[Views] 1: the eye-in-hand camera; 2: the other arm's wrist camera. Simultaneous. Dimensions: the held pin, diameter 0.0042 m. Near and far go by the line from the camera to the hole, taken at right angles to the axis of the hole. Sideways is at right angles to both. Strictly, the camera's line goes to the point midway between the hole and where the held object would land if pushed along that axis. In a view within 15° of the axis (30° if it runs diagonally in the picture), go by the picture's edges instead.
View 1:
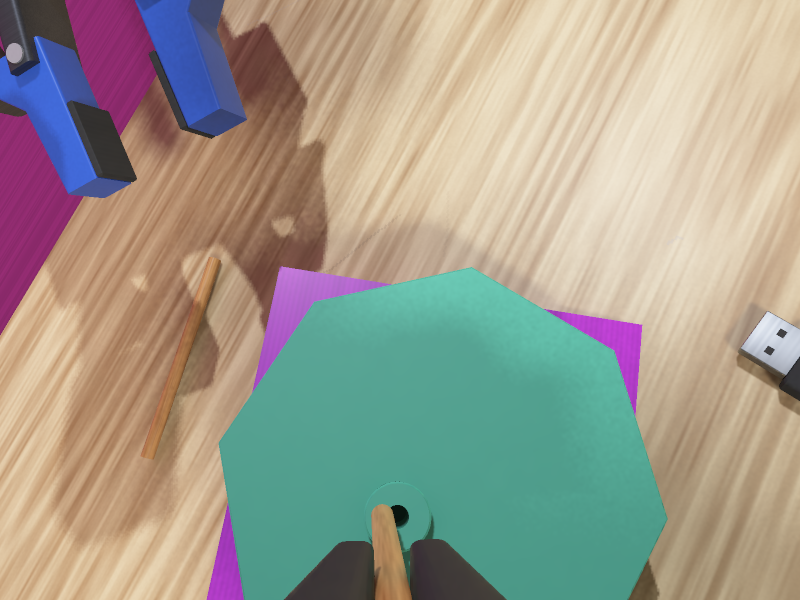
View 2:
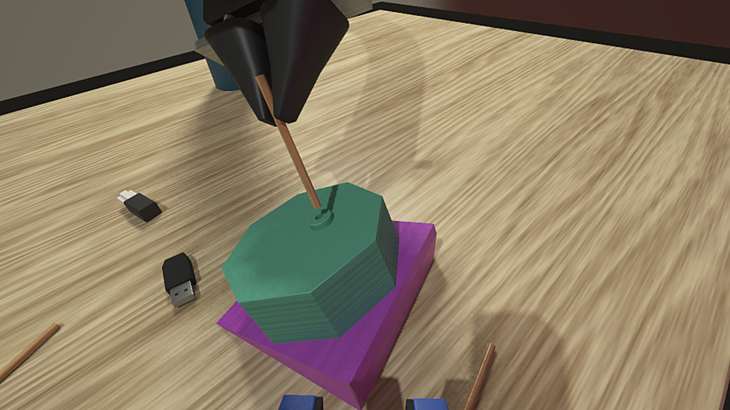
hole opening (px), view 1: (397, 516)
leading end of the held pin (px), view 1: (382, 515)
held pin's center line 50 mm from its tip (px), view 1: (392, 591)
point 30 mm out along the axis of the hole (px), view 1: (399, 524)
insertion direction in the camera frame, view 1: [-0.01, 0.26, 0.97]
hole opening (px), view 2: (319, 216)
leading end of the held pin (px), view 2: (317, 206)
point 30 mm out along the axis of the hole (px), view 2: (293, 169)
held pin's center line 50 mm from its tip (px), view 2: (276, 113)
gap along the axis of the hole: 0.0068 m
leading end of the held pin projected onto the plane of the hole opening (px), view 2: (323, 216)
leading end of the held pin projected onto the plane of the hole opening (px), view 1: (382, 514)
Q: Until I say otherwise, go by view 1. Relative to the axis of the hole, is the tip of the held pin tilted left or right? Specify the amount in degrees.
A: left, 2 deg
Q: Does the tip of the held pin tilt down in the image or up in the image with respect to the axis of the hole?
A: up
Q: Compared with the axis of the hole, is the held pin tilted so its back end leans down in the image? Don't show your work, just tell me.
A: yes
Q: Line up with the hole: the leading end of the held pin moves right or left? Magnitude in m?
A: right, 0.0029 m
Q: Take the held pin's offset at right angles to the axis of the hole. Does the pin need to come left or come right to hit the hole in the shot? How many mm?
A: Right, 2.9 mm
